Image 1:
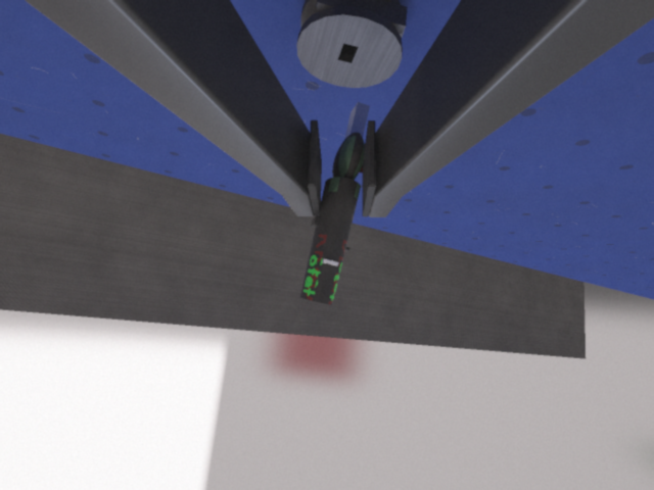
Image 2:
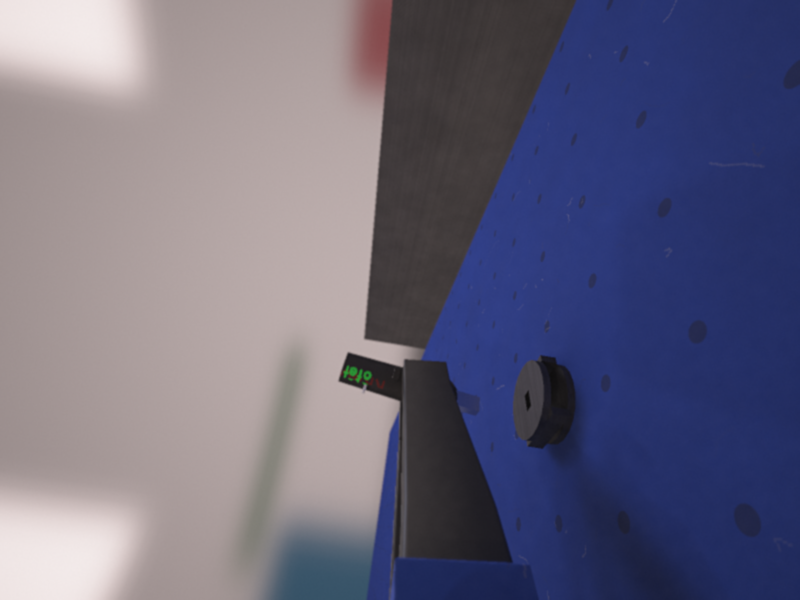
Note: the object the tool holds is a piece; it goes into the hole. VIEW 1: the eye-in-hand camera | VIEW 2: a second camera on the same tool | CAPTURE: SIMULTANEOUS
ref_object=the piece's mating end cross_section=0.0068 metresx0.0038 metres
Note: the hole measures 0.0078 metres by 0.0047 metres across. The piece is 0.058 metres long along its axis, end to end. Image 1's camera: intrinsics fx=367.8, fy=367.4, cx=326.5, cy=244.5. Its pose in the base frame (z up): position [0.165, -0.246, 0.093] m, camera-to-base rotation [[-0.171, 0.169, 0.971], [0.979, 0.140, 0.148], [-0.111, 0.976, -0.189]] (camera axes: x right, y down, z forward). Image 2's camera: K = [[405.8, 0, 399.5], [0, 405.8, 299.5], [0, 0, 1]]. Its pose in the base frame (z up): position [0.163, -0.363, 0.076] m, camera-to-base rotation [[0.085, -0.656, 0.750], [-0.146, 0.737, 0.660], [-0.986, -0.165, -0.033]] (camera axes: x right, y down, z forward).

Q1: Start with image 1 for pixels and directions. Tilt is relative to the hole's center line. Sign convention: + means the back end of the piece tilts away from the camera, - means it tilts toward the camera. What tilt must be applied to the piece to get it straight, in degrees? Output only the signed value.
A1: -4
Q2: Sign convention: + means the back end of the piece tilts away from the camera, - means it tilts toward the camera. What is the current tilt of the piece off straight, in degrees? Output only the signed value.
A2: +4
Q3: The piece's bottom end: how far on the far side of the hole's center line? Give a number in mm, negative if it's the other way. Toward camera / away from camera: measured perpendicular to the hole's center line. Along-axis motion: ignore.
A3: -2.1
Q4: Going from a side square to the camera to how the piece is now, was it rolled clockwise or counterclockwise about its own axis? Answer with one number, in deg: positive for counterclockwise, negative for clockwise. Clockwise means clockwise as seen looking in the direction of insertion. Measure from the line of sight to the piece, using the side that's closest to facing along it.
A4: -12
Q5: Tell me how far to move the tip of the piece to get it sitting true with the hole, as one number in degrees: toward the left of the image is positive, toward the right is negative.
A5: 7°
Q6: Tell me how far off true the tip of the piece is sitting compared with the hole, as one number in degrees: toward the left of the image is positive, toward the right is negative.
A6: -7°
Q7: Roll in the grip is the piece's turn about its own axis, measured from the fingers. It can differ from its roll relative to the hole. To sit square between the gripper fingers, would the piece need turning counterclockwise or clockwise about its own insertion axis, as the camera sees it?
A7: Counterclockwise
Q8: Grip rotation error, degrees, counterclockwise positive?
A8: -15°
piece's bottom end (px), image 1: (360, 108)
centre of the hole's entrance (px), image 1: (347, 53)
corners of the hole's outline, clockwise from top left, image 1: (343, 43), (358, 46), (351, 63), (337, 59)
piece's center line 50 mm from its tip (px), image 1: (322, 274)
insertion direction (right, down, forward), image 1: [0.11, -0.98, 0.19]
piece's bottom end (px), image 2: (477, 406)
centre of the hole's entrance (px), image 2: (527, 400)
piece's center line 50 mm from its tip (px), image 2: (361, 371)
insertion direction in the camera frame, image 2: [0.99, 0.17, 0.03]
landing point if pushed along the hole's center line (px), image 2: (524, 414)
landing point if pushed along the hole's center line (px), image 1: (366, 50)
